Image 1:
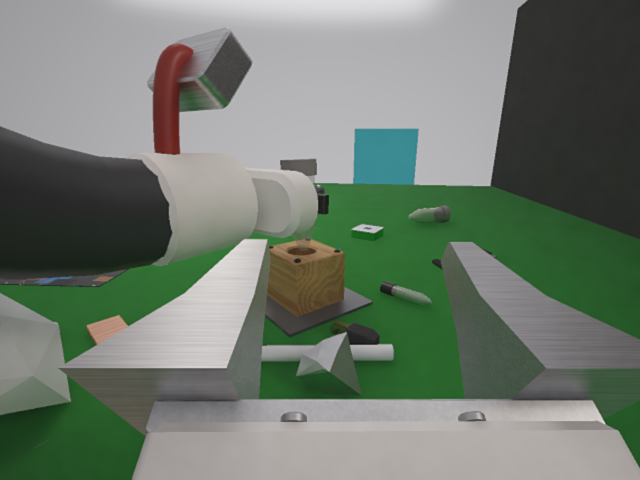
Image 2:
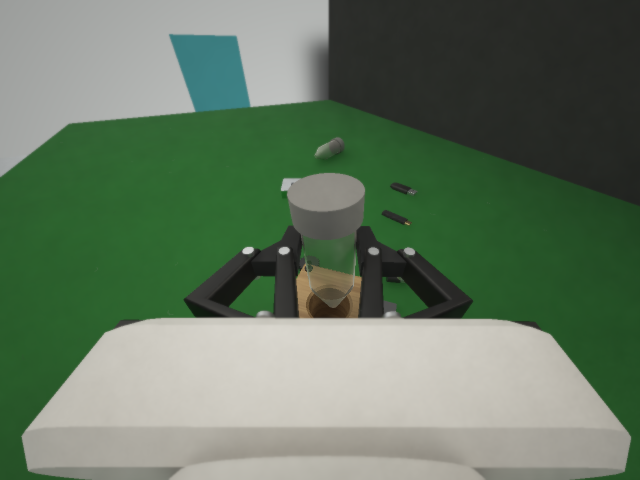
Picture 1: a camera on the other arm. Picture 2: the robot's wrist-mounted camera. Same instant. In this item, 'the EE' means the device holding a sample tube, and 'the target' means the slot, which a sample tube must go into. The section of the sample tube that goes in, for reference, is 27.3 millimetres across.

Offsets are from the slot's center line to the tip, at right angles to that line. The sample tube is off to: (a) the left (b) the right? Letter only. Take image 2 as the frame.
b

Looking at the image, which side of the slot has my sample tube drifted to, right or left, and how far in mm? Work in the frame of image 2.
Right, 2.5 mm

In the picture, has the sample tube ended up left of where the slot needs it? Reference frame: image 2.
No

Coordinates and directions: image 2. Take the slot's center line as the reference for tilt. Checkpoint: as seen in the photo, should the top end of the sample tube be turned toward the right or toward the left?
right

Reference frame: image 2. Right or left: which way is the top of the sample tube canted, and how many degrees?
Left, 3.0 degrees
